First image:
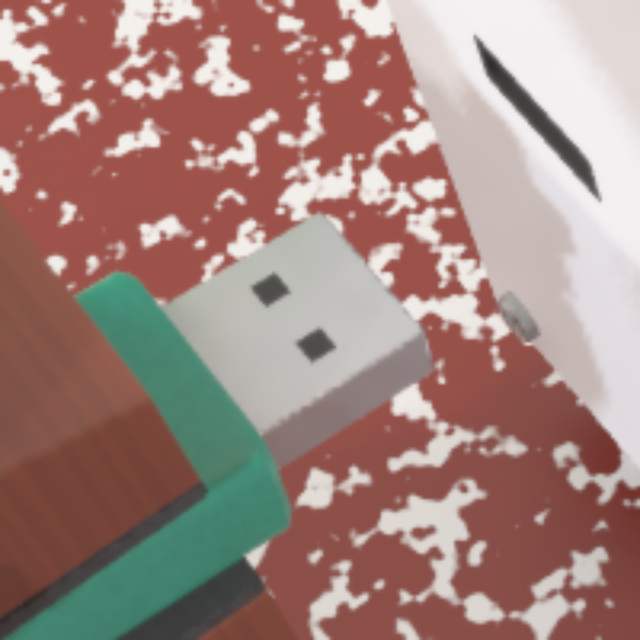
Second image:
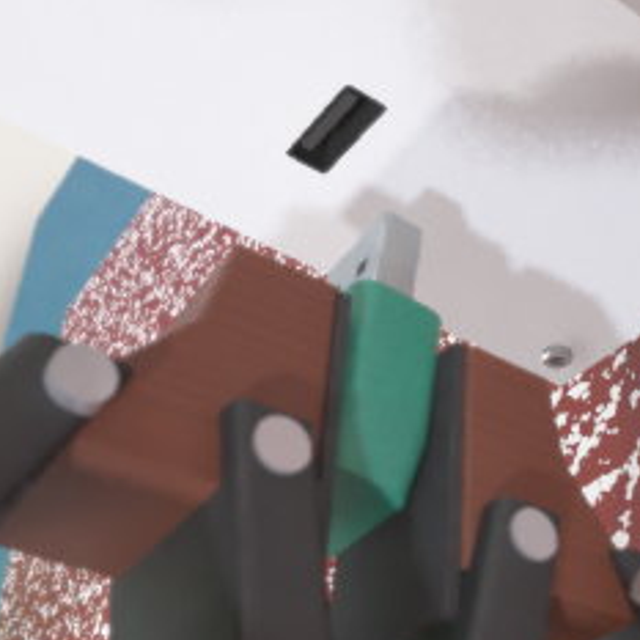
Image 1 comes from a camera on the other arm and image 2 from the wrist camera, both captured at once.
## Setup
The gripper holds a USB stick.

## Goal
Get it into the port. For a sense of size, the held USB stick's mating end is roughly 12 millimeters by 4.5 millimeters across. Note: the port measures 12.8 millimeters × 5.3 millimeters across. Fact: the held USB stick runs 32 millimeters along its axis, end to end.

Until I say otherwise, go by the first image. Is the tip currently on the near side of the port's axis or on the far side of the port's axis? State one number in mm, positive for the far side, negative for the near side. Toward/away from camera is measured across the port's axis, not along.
5.4
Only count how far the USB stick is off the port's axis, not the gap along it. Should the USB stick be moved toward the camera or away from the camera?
toward the camera
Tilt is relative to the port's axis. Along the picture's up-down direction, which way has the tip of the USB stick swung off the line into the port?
Downward
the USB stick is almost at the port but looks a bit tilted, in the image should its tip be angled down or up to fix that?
its tip should be angled up.
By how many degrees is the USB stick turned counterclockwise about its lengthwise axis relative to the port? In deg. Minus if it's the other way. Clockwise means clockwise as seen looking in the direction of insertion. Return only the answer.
2
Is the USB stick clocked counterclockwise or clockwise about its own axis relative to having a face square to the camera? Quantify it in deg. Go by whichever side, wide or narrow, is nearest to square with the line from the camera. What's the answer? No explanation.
35° counterclockwise
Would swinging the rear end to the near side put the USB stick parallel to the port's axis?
No
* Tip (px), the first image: (378, 289)
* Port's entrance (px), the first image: (537, 117)
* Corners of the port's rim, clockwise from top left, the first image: (471, 29), (590, 160), (603, 206), (486, 77)
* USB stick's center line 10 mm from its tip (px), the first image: (239, 375)
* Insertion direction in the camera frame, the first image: [0.78, -0.55, 0.30]
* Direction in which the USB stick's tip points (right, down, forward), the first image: [0.78, -0.50, 0.37]
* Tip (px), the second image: (375, 250)
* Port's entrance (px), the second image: (335, 131)
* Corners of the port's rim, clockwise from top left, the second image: (346, 82), (389, 107), (324, 175), (283, 154)
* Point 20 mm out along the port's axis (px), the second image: (318, 275)
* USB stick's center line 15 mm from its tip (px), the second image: (353, 363)
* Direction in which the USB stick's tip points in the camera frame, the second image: [0.09, -0.80, 0.59]
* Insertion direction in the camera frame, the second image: [0.02, -0.83, 0.55]
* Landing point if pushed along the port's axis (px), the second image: (383, 159)
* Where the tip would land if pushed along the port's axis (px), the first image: (552, 170)
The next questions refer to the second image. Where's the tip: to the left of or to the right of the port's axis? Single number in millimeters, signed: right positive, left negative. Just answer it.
5.4
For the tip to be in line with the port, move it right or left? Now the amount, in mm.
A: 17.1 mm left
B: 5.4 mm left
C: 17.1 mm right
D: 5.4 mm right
B
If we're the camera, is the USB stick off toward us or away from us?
away from us
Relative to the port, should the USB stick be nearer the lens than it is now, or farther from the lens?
Nearer
